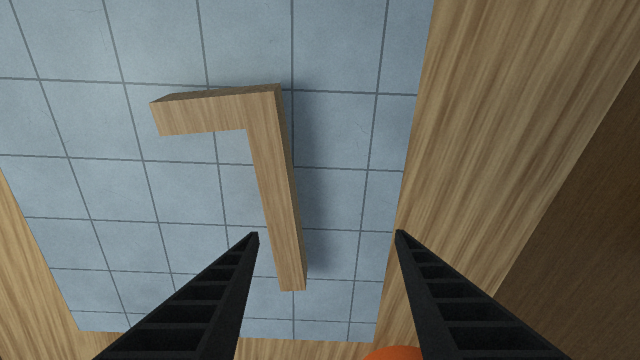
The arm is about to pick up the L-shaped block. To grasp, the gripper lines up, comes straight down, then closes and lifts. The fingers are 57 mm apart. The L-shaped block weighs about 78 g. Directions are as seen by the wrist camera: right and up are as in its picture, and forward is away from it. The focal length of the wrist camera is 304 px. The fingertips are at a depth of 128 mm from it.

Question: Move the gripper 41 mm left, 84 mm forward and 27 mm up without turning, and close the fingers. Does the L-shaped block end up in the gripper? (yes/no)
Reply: yes

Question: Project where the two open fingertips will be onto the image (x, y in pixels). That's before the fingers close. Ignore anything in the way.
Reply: [225, 176] and [306, 174]

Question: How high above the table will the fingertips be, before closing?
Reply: 20 mm
